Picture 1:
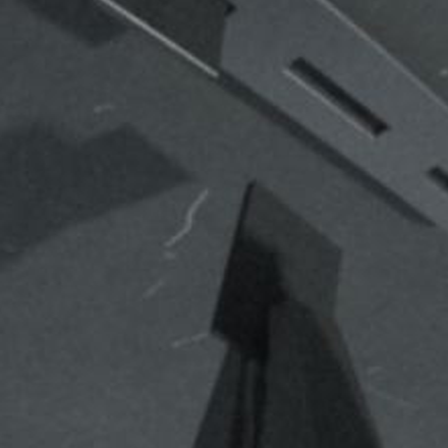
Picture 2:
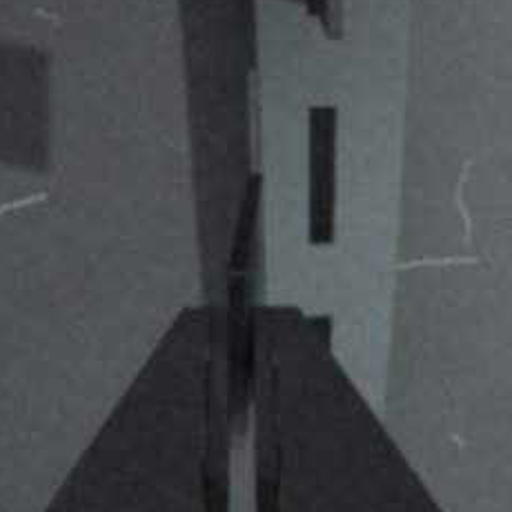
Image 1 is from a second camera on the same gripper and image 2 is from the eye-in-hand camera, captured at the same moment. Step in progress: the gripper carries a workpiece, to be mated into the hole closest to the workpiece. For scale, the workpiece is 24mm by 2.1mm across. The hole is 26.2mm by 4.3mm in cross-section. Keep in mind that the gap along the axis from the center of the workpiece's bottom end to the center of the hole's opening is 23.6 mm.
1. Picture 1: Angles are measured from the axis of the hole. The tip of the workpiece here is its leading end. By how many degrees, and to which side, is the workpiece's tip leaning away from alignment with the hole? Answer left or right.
7.6 degrees, right

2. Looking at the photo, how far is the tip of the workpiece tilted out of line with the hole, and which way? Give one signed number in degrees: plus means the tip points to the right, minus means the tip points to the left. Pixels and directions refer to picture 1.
7.6°

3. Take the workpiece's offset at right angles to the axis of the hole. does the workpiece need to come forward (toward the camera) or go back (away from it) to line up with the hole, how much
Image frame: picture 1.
forward, 8.3 mm

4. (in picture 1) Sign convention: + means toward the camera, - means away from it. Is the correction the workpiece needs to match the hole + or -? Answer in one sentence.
The correction is +.
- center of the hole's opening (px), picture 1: (339, 99)
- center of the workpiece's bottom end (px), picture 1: (296, 217)
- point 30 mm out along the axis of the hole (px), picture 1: (344, 215)
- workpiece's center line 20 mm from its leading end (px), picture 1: (279, 306)
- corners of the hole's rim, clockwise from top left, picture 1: (284, 69), (300, 57), (390, 128), (374, 138)
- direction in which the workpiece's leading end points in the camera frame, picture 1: [0.15, -0.78, 0.60]
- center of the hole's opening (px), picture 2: (321, 178)
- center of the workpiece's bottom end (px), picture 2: (255, 250)
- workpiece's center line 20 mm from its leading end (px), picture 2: (245, 316)
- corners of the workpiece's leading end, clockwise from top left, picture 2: (248, 173), (263, 173), (262, 321), (248, 320)
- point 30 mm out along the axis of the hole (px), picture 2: (340, 270)
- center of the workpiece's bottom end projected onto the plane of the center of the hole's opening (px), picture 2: (252, 181)
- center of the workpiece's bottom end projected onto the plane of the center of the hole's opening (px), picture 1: (298, 130)

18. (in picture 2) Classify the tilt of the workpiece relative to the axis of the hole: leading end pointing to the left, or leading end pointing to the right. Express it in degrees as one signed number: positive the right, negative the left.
4.1

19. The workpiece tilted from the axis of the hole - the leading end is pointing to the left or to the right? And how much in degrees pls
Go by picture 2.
4.1 degrees right
